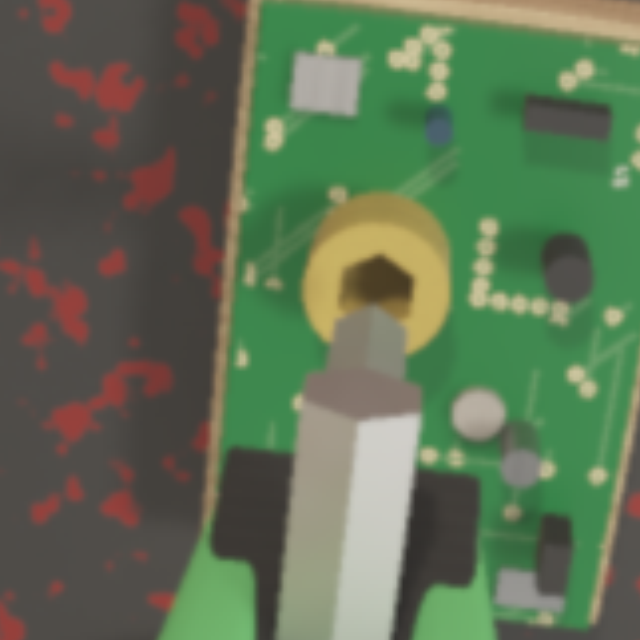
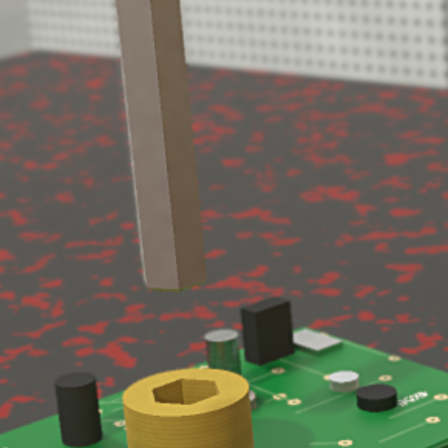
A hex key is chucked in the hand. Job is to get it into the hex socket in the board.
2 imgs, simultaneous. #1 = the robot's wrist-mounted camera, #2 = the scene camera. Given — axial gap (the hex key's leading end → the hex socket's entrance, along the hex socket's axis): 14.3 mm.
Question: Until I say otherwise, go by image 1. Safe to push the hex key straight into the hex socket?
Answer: Yes. It's lined up and straight, so slide it straight in.
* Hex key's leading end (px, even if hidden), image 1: (369, 341)
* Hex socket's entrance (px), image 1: (376, 292)
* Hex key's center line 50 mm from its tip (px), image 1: (339, 583)
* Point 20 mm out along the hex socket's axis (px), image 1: (367, 362)
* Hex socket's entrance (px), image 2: (185, 391)
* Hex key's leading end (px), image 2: (175, 282)
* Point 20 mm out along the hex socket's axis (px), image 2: (169, 238)
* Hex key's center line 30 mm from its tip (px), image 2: (151, 41)
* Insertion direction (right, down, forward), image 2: [0.10, 0.96, 0.27]
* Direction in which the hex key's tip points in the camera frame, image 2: [0.10, 0.96, 0.27]
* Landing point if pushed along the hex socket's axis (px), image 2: (186, 391)
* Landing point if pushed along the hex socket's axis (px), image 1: (375, 293)
